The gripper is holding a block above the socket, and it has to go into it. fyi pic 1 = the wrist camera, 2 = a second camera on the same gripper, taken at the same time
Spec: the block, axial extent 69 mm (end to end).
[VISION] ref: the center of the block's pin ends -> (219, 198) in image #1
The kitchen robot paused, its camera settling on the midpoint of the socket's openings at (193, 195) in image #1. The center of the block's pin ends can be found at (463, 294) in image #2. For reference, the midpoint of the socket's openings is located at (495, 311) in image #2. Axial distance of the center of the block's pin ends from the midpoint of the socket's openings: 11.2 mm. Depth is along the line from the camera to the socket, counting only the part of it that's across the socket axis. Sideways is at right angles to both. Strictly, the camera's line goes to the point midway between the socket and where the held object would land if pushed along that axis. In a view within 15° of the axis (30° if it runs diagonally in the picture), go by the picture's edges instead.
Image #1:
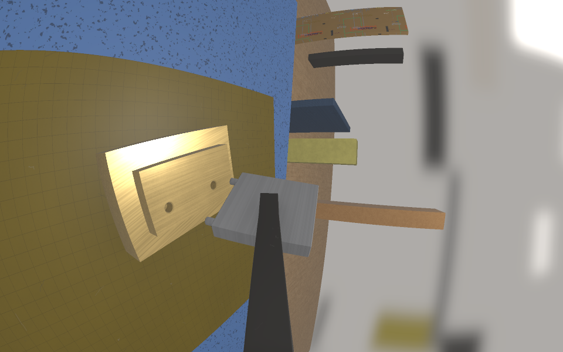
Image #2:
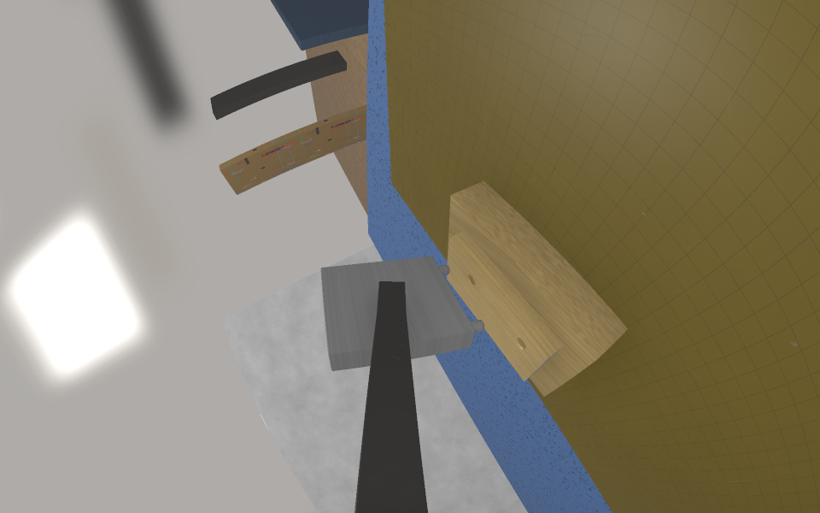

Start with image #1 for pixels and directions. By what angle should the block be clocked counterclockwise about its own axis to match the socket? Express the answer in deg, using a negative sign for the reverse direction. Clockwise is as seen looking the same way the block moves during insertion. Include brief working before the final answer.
Across its leading end, its midline runs from (204, 223) to (231, 179)
Matched to the socket, that would run from (203, 215) to (232, 186)
So it's rolled about 16° counterclockwise
Answer: -16
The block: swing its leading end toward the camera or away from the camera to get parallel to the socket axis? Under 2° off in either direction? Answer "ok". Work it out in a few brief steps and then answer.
If it were straight, the block would be seen about 48° from end-on
It's seen about 68° from end-on
Its rear end leans 68 - 48 = 20° away from the camera, so its leading end points toward the camera
Answer: away
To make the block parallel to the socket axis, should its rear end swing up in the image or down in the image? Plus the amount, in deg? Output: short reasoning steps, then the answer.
Leading end at (219, 198)
50 mm back along its center line: (287, 212)
If it were straight, that would be at (281, 208)
The difference has a component of 3.9 px down in the image
At about 1.55 px/mm, that's 3.9 / 1.55 = 2.5 mm
Its rear end leans asin(2.5 / 50) = 3° that way, so its leading end points up in the image
Answer: 3° up
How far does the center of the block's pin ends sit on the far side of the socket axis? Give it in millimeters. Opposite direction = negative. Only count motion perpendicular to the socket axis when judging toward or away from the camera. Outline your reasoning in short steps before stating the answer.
Image #1: leading end at (219, 198), socket at (193, 195)
Image #2: leading end at (463, 294), socket at (495, 311)
Let g be the gap along the axis, d the offset away from image #1's camera, and s the offset downward in image #1
s ≈ -0.7 mm
In image #1 it looks 19.1 mm out along the axis: 0.66 g + 0.75 d = 19.1
In image #2 it looks 9.3 mm out along the axis: 0.92 g - 0.08 d - 0.39 s = 9.3
Solving: g = 11.2 mm, d = 15.6 mm
Answer: 15.6
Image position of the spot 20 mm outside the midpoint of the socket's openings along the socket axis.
(213, 199)
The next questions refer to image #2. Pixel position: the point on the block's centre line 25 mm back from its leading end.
(416, 301)
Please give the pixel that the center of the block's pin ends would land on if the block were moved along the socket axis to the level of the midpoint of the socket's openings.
(481, 284)
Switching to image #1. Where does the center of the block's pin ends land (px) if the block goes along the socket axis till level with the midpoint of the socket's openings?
(208, 197)
